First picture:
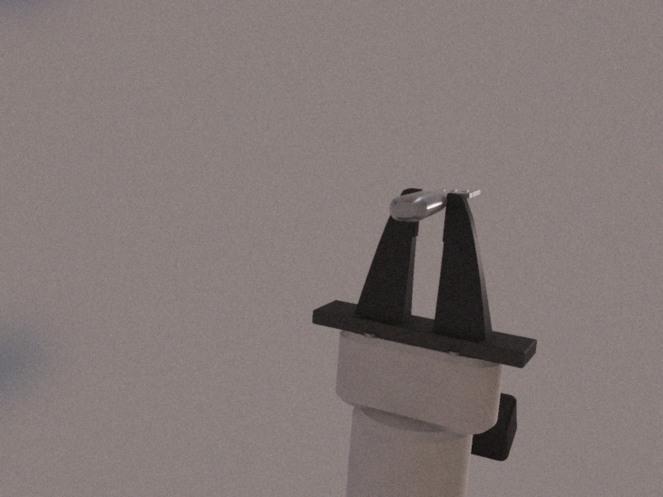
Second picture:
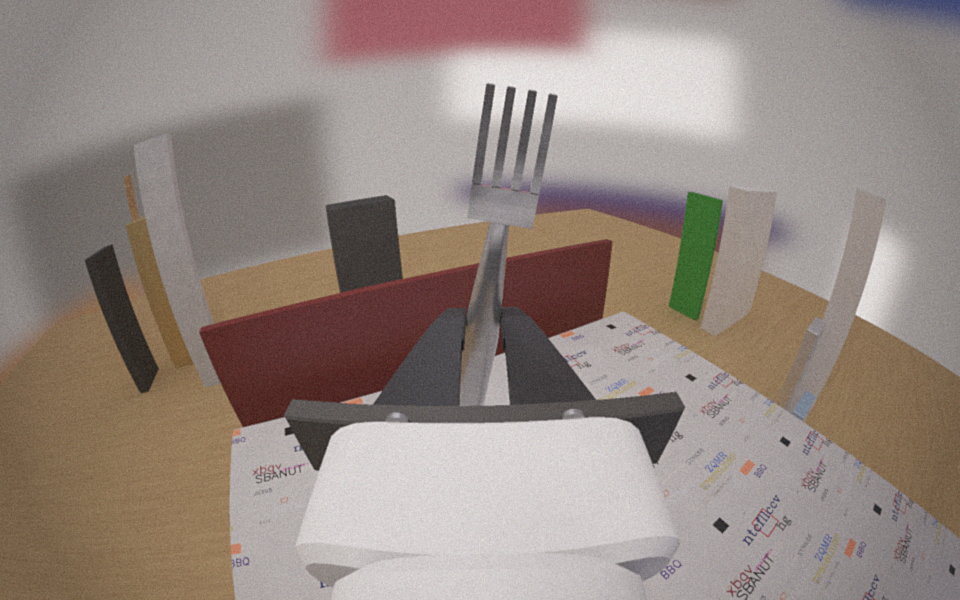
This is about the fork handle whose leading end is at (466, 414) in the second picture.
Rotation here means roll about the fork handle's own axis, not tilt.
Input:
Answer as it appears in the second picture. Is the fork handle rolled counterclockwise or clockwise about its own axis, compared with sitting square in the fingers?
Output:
clockwise
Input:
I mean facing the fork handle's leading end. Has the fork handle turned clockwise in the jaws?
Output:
no
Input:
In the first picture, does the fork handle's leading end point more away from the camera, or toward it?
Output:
toward
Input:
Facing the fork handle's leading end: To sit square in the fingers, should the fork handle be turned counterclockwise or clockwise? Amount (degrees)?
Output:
6 deg clockwise
